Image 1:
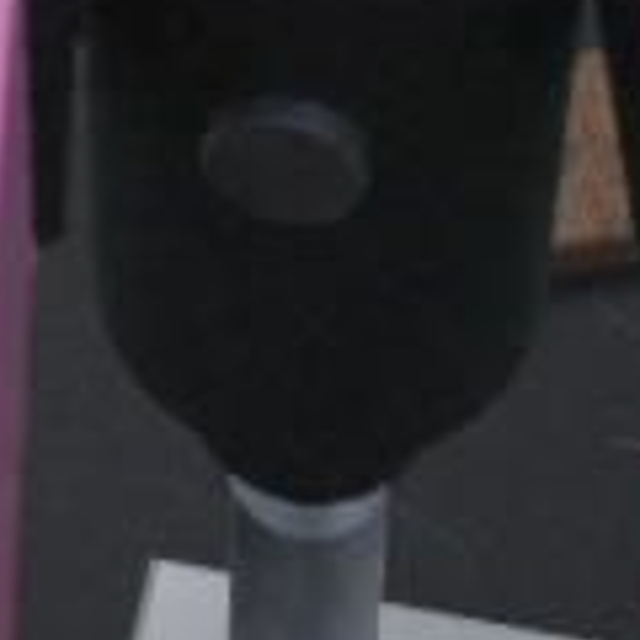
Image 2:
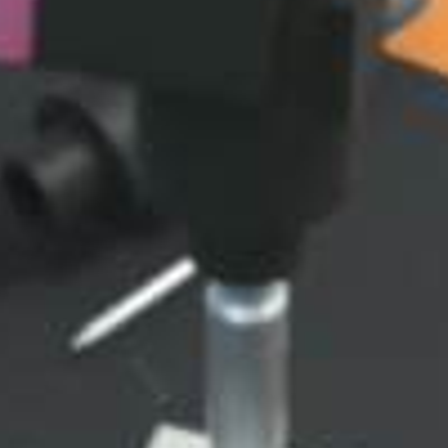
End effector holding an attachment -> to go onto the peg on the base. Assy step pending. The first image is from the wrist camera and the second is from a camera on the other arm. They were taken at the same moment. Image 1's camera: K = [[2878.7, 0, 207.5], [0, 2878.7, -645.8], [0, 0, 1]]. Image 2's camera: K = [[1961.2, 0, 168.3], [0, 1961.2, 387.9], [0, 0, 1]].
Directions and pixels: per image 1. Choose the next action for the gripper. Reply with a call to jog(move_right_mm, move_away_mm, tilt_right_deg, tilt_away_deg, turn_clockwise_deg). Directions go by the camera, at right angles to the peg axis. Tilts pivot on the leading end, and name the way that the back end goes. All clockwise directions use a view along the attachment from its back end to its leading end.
jog(0.0, 0.0, 0, 0, 0)
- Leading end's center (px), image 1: (312, 392)
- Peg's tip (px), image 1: (310, 451)
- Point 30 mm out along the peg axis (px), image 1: (321, 167)
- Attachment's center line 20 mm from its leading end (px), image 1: (321, 200)
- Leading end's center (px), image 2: (246, 248)
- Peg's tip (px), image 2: (246, 286)
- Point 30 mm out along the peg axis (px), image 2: (247, 105)
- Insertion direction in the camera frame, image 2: [0.03, 0.68, 0.73]
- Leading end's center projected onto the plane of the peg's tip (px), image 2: (246, 286)
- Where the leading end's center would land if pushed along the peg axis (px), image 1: (310, 452)

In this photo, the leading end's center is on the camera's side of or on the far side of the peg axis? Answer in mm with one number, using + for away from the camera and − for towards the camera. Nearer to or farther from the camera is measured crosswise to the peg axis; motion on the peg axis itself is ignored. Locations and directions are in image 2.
0.0
